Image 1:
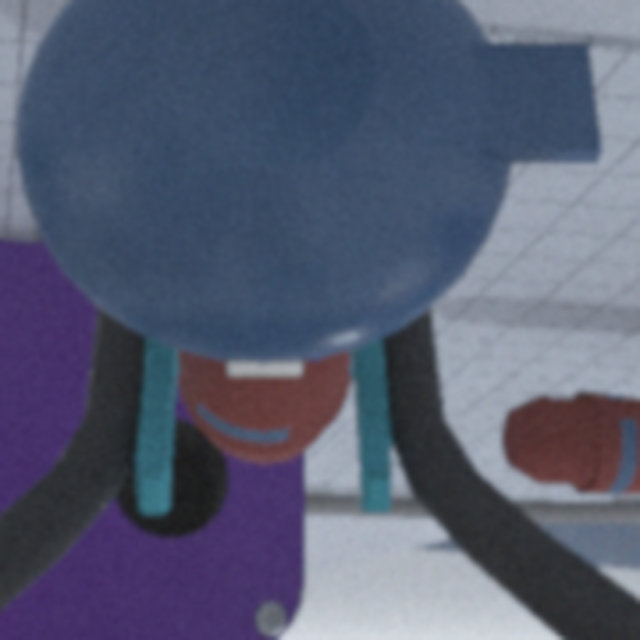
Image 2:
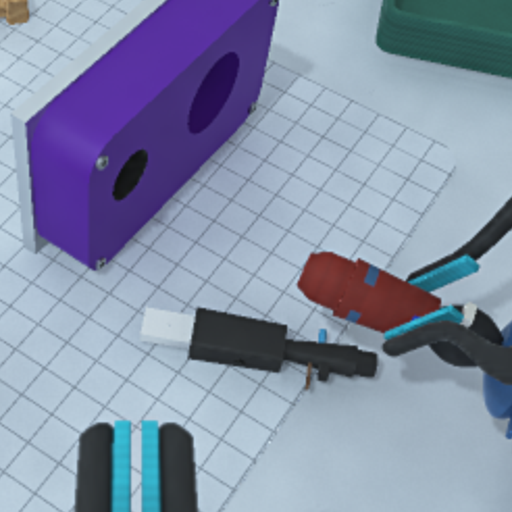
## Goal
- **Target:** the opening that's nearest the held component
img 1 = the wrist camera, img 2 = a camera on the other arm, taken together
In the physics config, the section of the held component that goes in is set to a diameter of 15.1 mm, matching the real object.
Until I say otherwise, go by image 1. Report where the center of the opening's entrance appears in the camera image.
(170, 477)
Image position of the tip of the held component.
(264, 407)
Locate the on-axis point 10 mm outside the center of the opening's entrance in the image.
(182, 463)
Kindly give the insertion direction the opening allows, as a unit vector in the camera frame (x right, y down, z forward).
[-0.22, 0.41, 0.89]
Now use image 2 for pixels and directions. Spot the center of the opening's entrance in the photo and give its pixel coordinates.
(130, 175)
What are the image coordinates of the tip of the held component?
(303, 269)
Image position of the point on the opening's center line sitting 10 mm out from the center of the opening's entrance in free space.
(156, 191)
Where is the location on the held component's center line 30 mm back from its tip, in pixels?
(402, 311)
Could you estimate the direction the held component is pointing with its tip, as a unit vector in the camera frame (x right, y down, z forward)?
[-0.91, -0.40, 0.14]
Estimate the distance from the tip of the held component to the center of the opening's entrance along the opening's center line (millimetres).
61.8 mm
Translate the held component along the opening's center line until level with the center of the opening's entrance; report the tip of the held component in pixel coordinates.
(131, 165)
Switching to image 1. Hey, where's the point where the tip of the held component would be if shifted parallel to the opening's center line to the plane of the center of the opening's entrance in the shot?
(169, 505)
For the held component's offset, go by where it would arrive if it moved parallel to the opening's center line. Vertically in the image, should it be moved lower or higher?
Higher
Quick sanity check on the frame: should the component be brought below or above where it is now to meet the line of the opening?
Above
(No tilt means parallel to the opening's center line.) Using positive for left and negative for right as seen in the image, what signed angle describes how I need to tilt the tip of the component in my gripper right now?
13.1°
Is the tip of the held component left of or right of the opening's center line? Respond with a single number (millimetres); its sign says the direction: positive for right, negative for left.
-0.2
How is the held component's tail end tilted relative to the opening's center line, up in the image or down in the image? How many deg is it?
up, 4.1°
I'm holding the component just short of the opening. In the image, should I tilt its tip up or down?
Up
